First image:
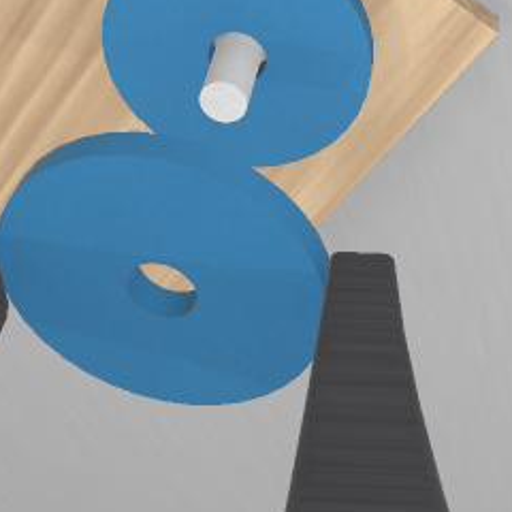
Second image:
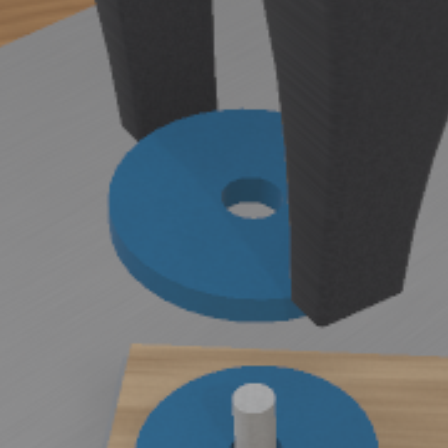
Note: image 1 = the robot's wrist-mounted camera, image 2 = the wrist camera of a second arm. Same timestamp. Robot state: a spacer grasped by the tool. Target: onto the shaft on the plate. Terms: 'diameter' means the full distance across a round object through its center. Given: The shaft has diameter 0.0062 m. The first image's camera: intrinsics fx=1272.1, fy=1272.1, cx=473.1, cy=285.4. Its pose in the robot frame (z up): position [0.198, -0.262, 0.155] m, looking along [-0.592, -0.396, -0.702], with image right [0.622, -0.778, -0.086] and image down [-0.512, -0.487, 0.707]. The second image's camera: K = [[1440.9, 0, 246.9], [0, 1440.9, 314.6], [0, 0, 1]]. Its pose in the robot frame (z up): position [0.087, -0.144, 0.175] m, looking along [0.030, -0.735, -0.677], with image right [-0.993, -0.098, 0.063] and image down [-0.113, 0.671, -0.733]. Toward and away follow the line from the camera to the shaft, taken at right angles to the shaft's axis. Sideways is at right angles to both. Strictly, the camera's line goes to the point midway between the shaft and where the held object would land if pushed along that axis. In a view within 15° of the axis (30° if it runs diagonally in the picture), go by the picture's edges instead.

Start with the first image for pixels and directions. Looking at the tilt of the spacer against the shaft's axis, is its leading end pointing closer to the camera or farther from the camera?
closer
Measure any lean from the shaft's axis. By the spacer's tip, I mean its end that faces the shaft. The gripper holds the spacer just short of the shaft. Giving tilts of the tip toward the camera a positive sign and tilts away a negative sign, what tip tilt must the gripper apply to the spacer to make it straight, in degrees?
-4°
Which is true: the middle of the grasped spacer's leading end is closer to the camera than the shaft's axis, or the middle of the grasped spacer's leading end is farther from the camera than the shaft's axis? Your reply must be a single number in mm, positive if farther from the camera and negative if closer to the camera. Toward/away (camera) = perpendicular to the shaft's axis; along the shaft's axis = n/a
+0.7
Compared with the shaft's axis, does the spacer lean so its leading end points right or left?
right
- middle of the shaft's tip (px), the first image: [223, 102]
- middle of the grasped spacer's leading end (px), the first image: [172, 265]
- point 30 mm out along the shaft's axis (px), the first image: [177, 246]
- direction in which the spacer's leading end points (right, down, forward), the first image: [0.12, -0.67, 0.73]
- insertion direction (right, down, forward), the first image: [0.02, -0.65, 0.76]
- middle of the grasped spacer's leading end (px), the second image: [250, 222]
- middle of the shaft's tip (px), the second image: [253, 398]
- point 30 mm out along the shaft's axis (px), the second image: [246, 238]
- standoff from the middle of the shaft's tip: 32.5 mm
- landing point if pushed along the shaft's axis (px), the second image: [258, 396]
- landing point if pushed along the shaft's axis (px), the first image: [222, 107]
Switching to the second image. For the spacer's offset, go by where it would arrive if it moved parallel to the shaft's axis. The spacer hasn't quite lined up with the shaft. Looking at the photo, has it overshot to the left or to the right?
It has overshot to the right.
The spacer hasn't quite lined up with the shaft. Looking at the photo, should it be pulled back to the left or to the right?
It should be pulled back to the left.
